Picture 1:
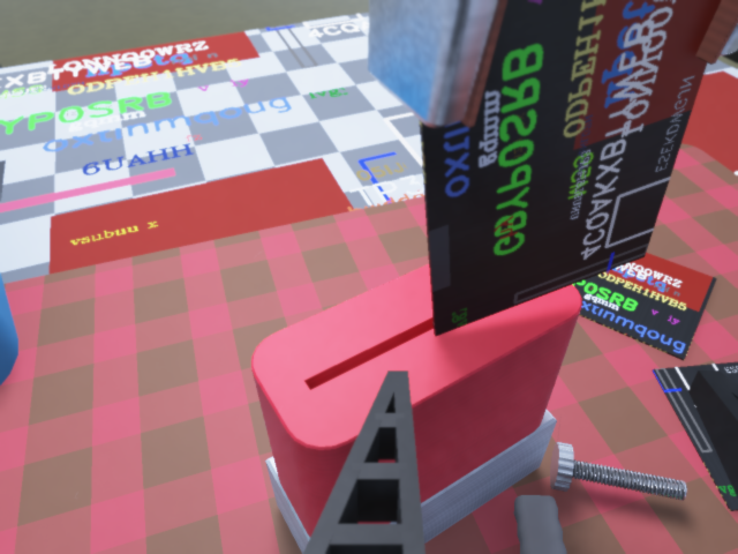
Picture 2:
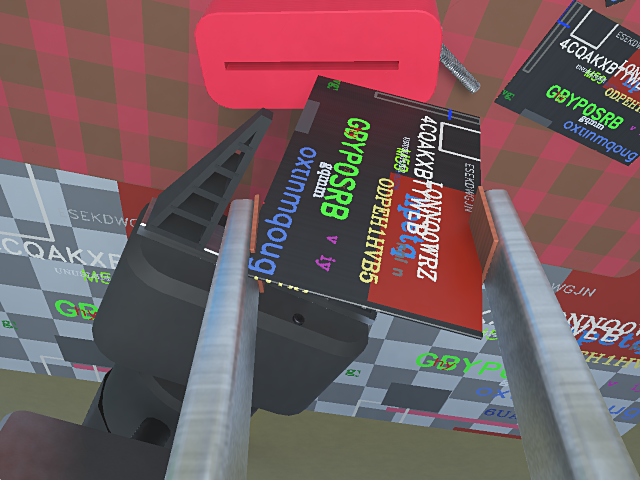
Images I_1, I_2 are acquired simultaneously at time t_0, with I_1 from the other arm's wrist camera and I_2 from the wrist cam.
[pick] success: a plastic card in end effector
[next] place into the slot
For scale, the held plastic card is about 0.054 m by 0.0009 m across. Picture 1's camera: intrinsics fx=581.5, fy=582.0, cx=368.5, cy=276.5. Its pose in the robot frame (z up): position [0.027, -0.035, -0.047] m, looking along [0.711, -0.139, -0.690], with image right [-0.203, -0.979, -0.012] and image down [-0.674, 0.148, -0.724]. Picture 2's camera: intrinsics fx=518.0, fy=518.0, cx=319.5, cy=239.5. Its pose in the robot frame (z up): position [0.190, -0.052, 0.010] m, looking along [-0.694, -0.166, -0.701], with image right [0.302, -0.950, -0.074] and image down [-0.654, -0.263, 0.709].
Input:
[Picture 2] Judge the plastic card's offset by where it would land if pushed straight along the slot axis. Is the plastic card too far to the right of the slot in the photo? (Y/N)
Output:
Y
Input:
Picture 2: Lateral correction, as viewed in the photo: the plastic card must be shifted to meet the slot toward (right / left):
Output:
Left
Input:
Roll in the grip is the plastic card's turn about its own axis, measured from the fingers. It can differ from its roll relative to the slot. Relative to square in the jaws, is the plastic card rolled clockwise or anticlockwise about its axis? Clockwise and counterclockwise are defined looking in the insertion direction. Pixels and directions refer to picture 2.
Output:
clockwise
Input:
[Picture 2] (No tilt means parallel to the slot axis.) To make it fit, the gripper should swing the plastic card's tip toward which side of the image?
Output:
Left
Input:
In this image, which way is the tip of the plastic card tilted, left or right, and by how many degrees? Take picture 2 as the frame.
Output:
Right, 8 degrees
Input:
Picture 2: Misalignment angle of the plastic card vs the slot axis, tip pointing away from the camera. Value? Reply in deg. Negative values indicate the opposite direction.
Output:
0
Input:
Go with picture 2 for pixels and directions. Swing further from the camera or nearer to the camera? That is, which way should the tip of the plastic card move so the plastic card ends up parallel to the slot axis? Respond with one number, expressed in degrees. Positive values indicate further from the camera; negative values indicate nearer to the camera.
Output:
0
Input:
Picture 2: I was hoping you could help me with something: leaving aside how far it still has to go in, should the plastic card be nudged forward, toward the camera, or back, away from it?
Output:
forward
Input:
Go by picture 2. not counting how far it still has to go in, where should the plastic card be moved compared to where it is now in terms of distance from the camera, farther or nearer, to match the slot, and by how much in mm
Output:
nearer, 7.6 mm
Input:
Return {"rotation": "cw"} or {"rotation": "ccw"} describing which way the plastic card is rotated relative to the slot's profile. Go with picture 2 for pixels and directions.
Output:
{"rotation": "cw"}
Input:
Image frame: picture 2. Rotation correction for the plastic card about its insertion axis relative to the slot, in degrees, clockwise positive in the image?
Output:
-12
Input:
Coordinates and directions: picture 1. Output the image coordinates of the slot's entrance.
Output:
(417, 330)
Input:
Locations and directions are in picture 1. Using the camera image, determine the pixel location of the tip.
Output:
(542, 295)
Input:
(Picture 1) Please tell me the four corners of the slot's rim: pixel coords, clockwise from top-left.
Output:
(303, 380), (507, 280), (515, 287), (310, 390)
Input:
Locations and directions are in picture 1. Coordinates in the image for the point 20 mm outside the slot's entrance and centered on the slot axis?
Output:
(422, 265)
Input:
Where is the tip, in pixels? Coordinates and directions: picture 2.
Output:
(398, 96)
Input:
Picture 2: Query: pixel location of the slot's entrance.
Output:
(310, 65)
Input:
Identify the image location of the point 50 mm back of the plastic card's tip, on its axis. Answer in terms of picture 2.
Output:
(378, 196)
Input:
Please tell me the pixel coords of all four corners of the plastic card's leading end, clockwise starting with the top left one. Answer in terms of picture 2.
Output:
(322, 75), (475, 115), (474, 117), (321, 78)
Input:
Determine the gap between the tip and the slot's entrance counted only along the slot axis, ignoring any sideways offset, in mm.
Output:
3.6 mm
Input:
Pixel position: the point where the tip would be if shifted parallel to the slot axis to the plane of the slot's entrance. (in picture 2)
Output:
(398, 91)
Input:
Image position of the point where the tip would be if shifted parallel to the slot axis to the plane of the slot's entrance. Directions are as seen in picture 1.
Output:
(539, 305)
